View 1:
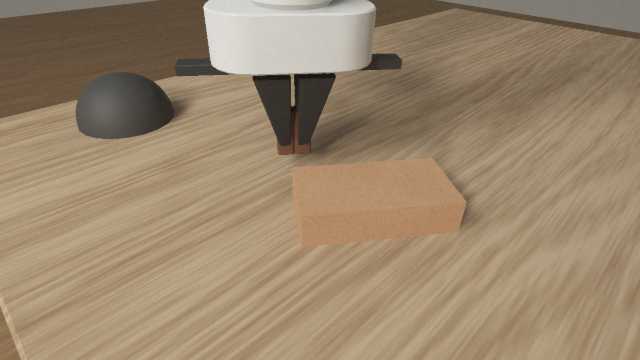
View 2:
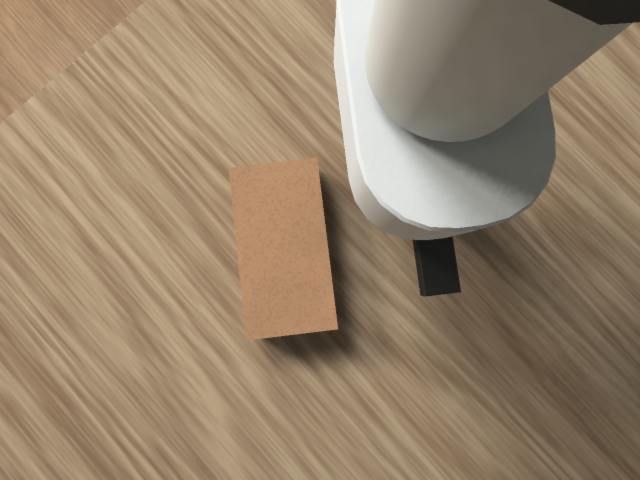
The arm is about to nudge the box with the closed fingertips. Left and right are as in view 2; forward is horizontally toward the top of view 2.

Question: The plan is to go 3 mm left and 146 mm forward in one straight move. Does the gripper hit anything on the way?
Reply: No.
